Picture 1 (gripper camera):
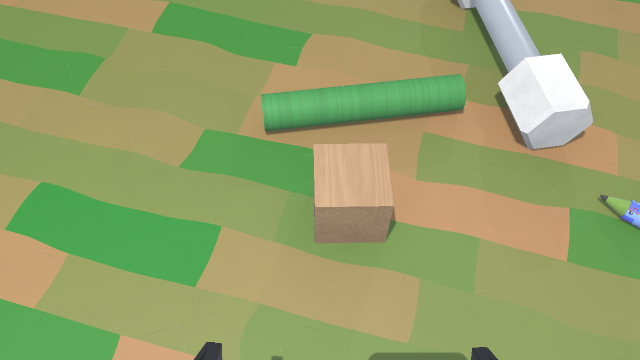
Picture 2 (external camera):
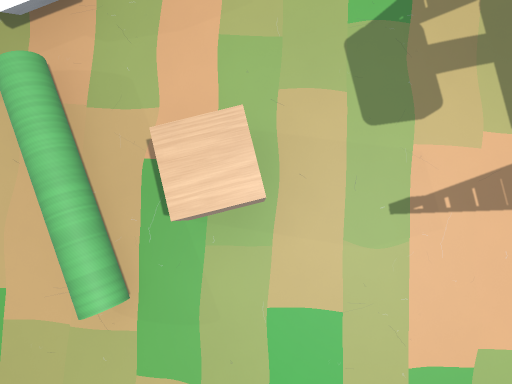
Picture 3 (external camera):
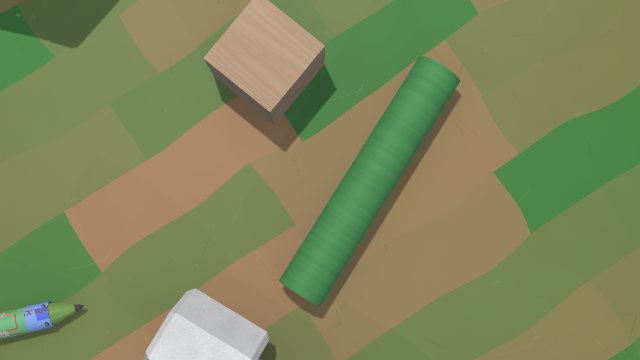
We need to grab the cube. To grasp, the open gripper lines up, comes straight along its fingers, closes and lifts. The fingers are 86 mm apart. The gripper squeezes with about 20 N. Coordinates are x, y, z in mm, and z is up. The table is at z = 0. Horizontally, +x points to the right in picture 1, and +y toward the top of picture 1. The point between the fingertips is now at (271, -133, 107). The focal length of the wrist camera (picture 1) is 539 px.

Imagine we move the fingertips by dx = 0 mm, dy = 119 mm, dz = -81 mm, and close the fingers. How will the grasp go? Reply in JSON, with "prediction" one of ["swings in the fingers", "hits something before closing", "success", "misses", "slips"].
{"prediction": "success"}

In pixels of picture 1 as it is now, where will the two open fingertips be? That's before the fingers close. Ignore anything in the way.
(262, 192) and (406, 195)

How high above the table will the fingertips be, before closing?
26 mm
